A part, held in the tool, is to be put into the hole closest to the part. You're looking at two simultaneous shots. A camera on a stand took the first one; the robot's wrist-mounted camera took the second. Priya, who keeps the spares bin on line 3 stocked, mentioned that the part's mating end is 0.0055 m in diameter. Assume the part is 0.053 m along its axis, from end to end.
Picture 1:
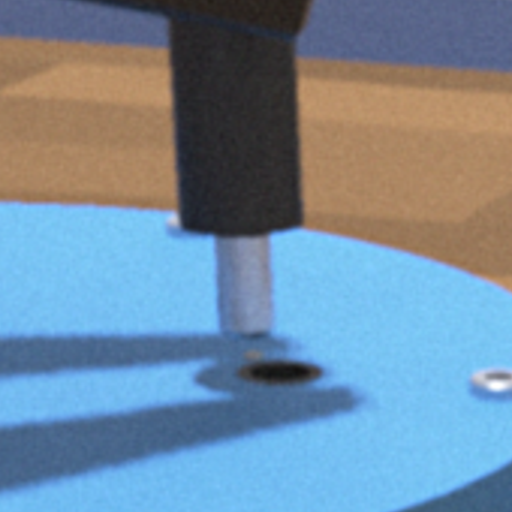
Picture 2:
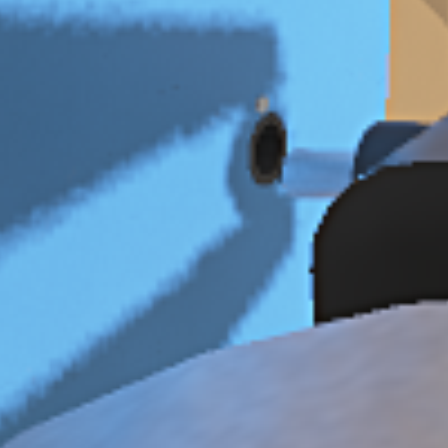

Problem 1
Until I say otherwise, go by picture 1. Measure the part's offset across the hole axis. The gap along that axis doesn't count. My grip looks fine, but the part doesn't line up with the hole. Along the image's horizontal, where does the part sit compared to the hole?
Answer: To the left of it.
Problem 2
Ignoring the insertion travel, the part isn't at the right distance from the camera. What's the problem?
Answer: It's too close to the camera.
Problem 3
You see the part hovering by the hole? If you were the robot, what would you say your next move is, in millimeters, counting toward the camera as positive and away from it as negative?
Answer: -2 mm
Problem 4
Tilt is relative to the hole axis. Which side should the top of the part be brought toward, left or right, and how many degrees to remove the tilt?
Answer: Right, 2°
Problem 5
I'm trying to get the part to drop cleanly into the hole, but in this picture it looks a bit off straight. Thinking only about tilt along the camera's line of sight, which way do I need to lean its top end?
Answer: Toward the camera
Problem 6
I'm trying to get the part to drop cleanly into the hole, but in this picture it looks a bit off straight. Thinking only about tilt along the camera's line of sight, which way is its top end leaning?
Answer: Away from the camera
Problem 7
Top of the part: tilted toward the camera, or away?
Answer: Away
